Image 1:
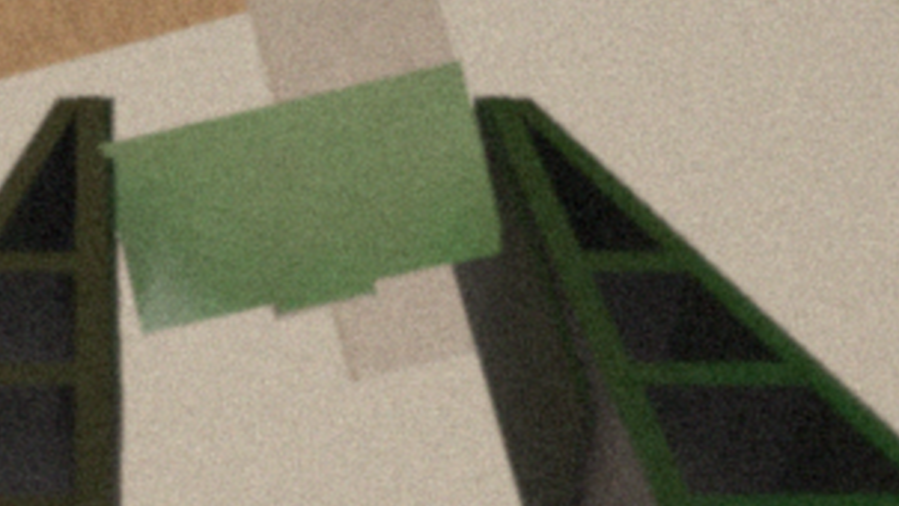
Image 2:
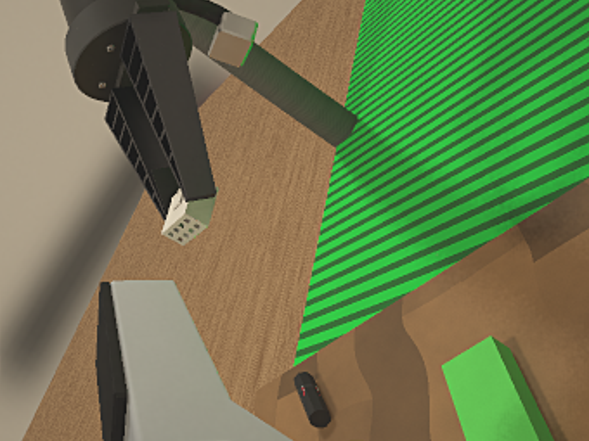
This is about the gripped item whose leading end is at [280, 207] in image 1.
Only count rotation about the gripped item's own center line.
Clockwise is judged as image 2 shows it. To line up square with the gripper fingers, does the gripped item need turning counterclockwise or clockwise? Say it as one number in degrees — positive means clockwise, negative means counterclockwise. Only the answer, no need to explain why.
-13
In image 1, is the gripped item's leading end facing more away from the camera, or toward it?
Away
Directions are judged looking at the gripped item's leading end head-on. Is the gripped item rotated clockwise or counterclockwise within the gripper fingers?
Clockwise
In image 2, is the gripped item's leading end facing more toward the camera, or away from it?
Toward
